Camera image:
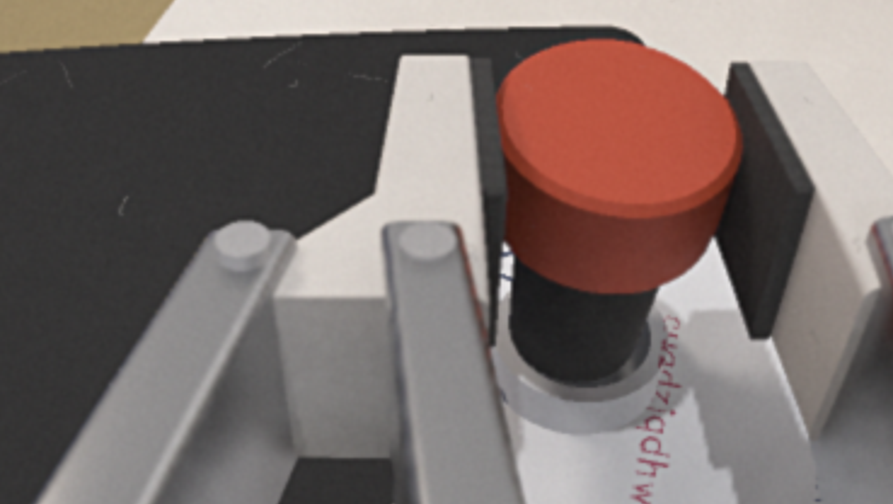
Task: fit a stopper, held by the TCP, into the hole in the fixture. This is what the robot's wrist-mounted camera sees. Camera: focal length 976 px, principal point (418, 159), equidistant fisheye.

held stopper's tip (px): (573, 326)
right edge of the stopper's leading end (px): (637, 338)
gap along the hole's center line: 2.2 mm
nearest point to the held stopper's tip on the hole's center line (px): (583, 321)
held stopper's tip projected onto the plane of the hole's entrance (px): (571, 336)
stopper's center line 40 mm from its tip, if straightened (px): (611, 93)

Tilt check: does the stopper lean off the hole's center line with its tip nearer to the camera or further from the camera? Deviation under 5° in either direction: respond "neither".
further

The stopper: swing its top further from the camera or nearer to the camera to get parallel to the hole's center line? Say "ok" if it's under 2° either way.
further

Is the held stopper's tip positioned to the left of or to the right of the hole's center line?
left

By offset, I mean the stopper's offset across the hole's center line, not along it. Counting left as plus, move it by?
-1.2 mm

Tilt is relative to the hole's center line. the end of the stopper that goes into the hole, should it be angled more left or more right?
right

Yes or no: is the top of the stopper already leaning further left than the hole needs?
no

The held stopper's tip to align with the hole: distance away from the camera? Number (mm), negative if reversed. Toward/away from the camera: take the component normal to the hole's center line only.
1.2
